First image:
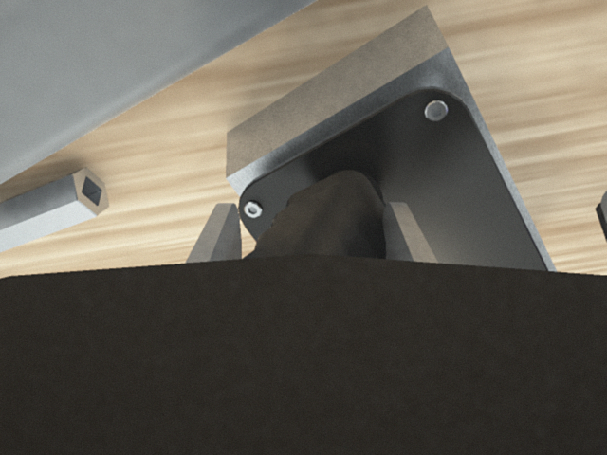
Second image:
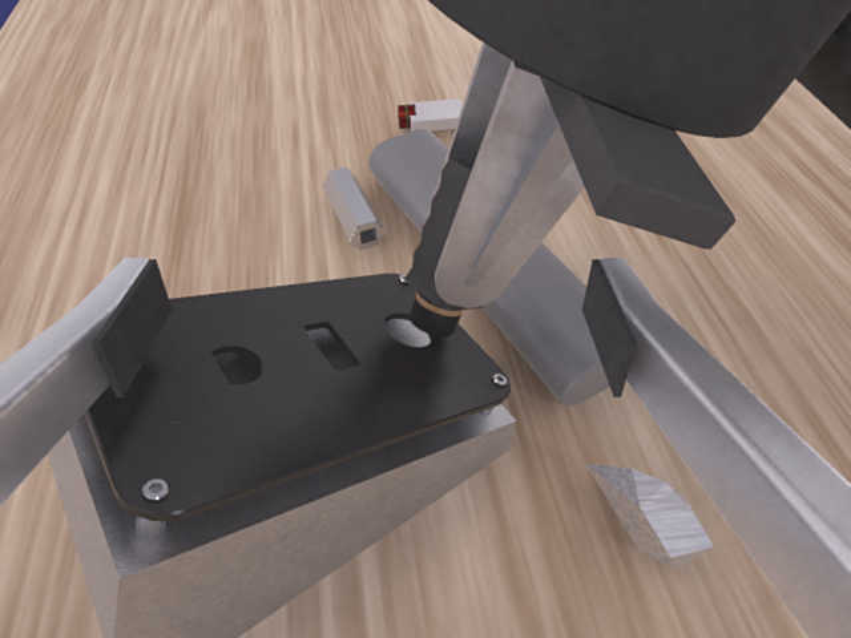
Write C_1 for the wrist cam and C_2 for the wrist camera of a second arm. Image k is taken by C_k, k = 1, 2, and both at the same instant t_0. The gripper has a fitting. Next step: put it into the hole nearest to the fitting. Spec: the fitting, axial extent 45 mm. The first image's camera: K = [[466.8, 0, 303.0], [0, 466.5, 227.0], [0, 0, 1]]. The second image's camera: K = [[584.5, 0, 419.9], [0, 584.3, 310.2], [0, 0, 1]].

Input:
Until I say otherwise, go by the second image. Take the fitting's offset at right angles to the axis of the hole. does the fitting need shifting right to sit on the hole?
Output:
no
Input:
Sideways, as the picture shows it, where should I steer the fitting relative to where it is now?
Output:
Further left
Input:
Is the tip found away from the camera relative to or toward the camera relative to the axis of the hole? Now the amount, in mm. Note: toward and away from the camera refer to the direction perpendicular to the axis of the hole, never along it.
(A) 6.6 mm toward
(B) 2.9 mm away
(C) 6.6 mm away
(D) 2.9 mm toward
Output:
B
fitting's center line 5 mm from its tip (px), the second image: (437, 309)
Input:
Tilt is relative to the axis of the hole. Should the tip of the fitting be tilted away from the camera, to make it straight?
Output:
Yes
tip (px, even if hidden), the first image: (352, 197)
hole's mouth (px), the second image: (408, 329)
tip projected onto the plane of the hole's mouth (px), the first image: (353, 191)
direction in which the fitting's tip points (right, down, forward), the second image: [-0.31, 0.86, 0.40]
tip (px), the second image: (431, 324)
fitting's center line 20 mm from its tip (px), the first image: (326, 245)
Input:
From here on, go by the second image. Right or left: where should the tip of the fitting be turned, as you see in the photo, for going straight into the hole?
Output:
left
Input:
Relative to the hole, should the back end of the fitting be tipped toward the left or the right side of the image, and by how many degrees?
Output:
Toward the right side, 3.2 degrees
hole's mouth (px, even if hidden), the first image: (356, 215)
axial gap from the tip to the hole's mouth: 2.7 mm
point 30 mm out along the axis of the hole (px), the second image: (446, 240)
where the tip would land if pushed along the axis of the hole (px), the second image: (428, 331)
